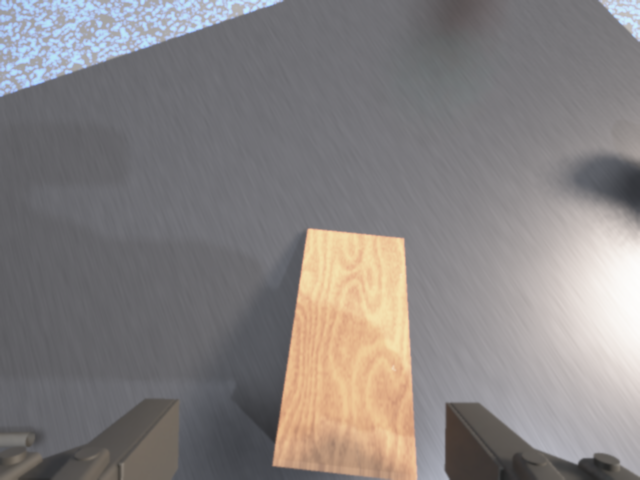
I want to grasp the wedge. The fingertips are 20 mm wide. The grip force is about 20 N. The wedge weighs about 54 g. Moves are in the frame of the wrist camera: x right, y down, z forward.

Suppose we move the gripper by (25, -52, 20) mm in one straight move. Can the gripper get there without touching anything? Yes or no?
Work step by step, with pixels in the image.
Path of the gripper's tip: (312, 435) to (386, 258)
Height above the table: 51 mm to 51 mm
Nothing is in the way.
Answer: Yes

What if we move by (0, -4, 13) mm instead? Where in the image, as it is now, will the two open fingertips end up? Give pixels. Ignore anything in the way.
(192, 401) and (432, 404)

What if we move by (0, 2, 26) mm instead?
(204, 404) and (422, 406)
